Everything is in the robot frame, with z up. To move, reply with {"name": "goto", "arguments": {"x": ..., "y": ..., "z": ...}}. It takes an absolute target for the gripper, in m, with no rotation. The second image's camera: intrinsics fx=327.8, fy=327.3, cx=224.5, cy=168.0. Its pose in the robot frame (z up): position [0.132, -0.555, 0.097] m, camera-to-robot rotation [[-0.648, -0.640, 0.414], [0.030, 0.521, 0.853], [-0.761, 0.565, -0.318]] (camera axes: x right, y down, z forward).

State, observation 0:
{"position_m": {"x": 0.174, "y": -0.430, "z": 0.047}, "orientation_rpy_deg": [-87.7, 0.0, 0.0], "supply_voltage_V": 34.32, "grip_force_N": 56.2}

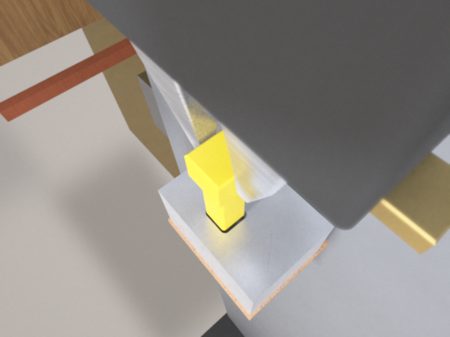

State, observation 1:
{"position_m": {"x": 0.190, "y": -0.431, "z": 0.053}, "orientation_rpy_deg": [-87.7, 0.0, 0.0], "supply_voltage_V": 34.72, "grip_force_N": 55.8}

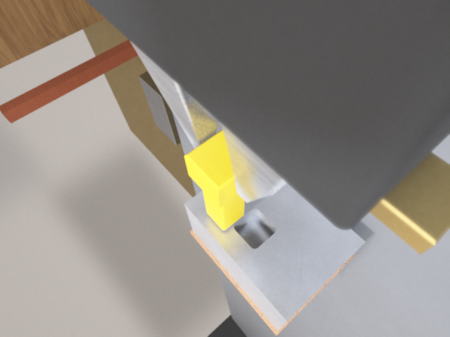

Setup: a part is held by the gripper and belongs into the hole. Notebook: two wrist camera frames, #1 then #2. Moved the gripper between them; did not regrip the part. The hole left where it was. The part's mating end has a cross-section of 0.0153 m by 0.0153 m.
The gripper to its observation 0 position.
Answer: {"name": "goto", "arguments": {"x": 0.174, "y": -0.430, "z": 0.047}}
